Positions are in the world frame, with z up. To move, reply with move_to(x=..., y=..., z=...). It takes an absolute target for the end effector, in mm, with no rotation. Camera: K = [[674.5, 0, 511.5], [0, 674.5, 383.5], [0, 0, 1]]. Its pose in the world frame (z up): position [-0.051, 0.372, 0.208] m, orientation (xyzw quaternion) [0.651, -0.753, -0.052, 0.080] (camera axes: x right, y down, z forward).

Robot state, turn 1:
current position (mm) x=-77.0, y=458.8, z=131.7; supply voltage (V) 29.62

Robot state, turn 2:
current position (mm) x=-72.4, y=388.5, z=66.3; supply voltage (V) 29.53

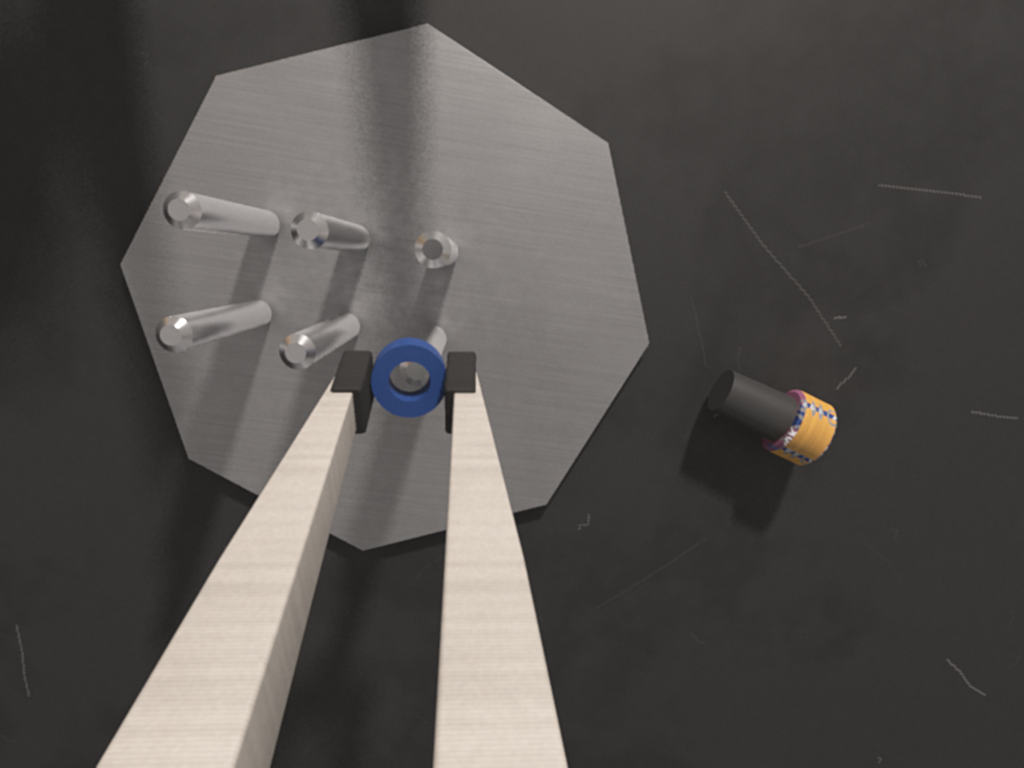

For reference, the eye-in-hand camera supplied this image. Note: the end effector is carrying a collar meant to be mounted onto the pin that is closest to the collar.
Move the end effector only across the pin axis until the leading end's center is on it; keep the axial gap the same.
move_to(x=-72.4, y=387.1, z=66.3)
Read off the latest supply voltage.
29.53 V
